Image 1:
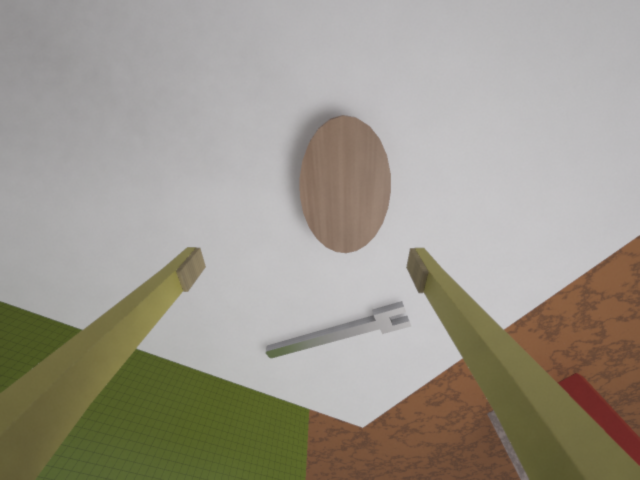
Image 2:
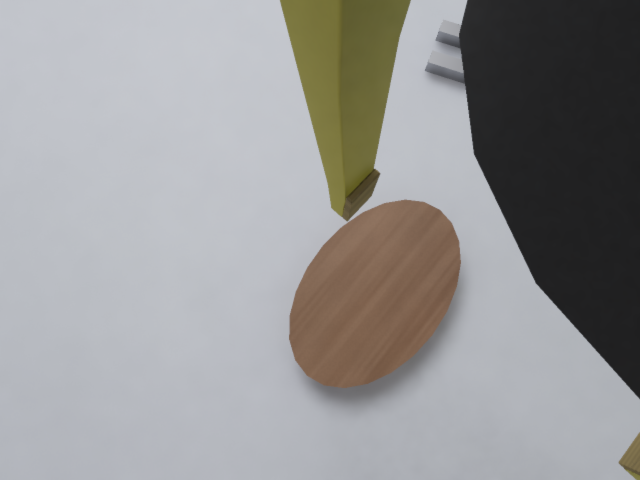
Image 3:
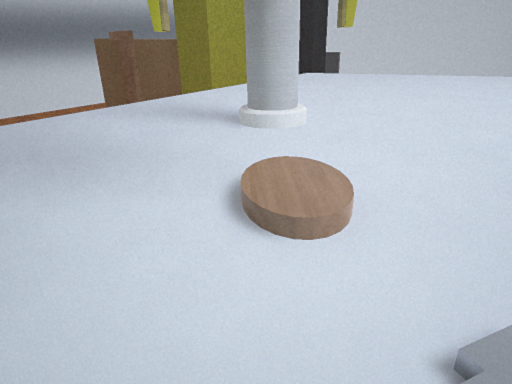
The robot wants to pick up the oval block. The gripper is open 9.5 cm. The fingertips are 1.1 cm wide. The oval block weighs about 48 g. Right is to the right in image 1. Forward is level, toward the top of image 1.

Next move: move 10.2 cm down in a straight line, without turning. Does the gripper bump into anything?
Yes.
